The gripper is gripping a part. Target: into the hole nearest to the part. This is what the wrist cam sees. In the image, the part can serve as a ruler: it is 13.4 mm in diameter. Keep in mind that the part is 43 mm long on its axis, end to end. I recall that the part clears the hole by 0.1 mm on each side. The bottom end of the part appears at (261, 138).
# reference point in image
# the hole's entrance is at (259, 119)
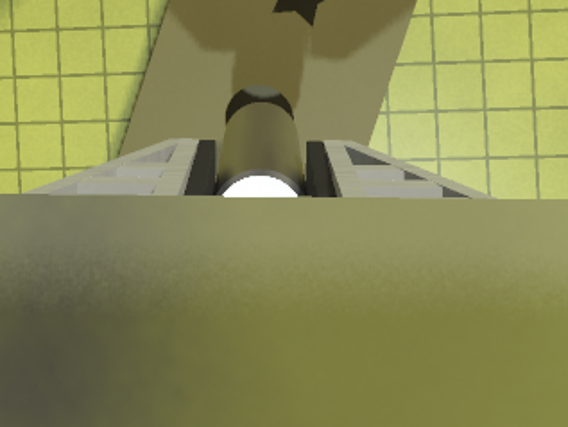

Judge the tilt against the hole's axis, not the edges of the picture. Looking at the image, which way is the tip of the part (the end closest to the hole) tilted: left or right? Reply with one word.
left
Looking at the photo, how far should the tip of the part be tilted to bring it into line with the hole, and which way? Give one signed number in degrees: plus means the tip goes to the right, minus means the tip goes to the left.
6°
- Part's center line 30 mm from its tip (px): (260, 190)
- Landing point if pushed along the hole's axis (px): (268, 120)
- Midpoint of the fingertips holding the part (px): (260, 183)
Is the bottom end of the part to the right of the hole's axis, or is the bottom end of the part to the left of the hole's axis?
Right
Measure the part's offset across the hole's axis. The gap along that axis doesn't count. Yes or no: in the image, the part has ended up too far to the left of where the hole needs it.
No
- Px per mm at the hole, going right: 5.1
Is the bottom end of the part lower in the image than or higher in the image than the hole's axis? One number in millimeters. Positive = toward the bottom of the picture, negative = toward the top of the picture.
0.2
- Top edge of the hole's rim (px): (259, 85)
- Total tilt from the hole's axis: 6 degrees
